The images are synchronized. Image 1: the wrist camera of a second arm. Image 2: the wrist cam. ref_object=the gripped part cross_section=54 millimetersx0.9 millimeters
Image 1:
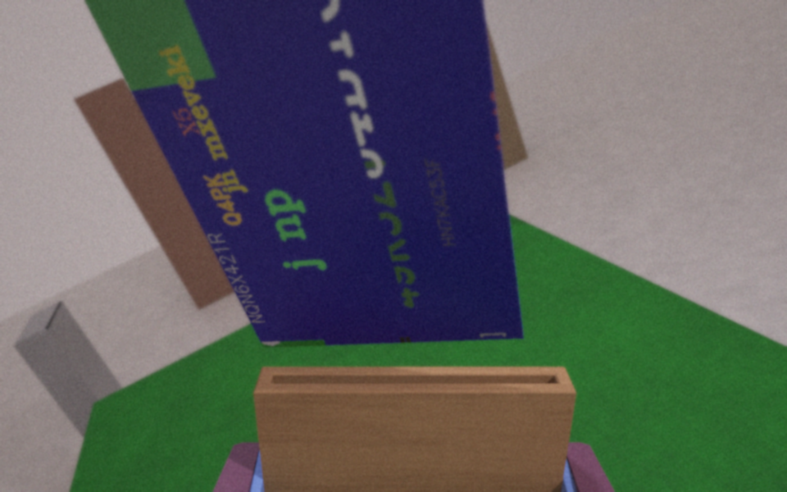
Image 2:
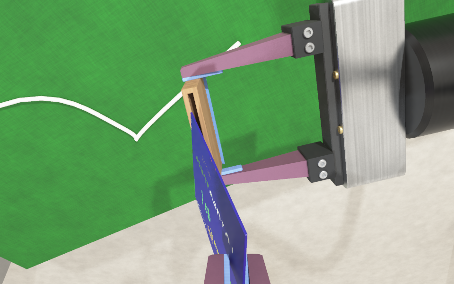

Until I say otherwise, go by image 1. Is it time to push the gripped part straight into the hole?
No. Tilt the gripped part's rear end 12° right and 15° to the far side, pivoting on its tip. Roll it 10° counterclockwise, as seen from its rear end. Move the gripped part 5.5 mm right and 5.4 mm to the near side. Then slide it straight in.
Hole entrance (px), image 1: (414, 378)
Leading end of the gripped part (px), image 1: (386, 342)
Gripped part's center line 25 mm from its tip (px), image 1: (356, 248)
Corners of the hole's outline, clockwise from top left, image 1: (272, 373), (554, 373), (558, 382), (270, 382)
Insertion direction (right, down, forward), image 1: [0.00, 0.91, 0.41]
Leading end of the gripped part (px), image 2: (193, 156)
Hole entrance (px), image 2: (201, 142)
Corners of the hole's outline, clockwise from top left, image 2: (187, 94), (192, 93), (215, 186), (210, 187)
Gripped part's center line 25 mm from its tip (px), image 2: (203, 184)
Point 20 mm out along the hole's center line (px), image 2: (198, 157)
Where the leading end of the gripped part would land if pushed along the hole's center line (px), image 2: (194, 153)
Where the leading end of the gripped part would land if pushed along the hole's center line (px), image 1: (386, 362)
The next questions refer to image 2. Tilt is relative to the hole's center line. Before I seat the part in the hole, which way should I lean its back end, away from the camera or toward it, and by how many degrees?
Toward the camera, by 6 degrees.
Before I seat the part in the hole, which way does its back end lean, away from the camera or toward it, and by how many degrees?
Away from the camera, by 6 degrees.
